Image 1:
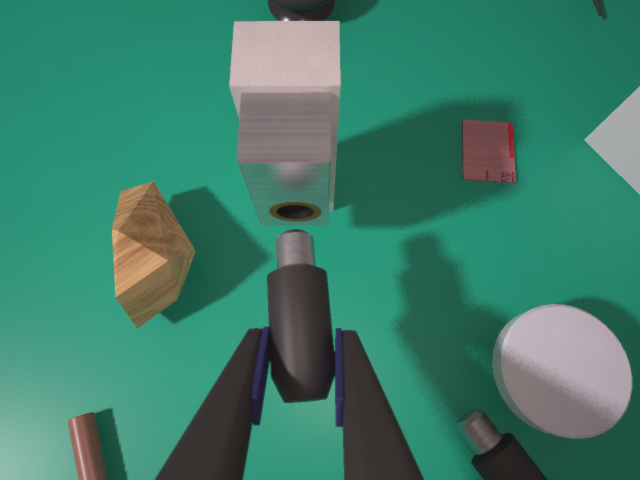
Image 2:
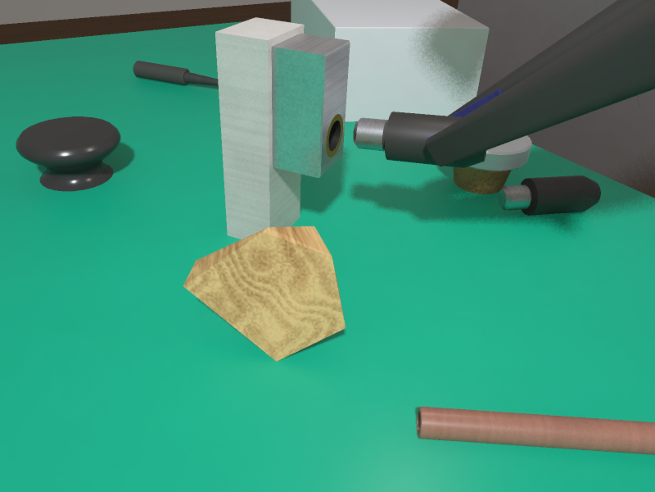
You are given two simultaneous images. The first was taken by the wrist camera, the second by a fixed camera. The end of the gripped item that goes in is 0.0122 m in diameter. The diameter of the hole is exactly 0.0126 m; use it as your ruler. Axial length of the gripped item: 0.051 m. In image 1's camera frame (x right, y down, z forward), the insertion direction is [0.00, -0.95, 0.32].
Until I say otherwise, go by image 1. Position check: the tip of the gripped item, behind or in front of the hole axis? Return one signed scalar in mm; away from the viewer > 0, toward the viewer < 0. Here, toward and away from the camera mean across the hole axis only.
-3

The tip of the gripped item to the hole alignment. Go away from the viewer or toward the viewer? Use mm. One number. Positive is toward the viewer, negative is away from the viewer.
-3

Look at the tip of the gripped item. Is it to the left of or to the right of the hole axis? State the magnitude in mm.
0 mm

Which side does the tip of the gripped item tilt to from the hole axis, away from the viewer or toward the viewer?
away
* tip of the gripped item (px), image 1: [294, 234]
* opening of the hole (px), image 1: [295, 212]
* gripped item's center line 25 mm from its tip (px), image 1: [299, 310]
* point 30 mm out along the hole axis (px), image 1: [293, 300]
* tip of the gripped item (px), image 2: [356, 132]
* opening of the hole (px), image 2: [334, 135]
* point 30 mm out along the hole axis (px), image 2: [405, 150]
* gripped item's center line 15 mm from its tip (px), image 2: [392, 136]
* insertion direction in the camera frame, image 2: [-0.92, -0.25, 0.31]
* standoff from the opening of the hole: 9 mm
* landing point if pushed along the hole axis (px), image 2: [335, 128]
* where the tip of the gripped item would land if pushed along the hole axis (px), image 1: [294, 208]

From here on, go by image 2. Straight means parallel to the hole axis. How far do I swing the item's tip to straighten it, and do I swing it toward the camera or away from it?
3°, away from the camera
